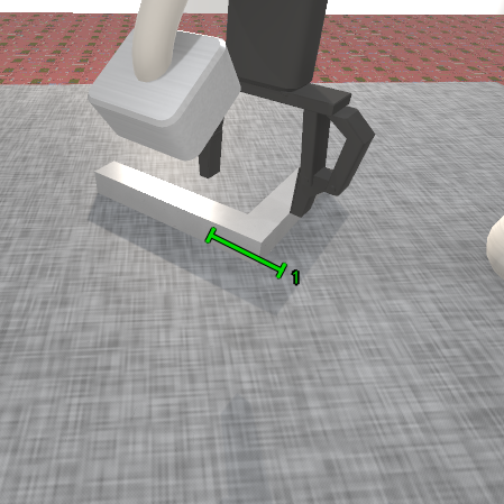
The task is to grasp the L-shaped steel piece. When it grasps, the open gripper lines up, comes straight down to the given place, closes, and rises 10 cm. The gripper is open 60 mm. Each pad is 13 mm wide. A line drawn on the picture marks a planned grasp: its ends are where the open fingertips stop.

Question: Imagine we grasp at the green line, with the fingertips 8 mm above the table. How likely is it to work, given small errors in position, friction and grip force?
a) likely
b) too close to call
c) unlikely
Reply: c
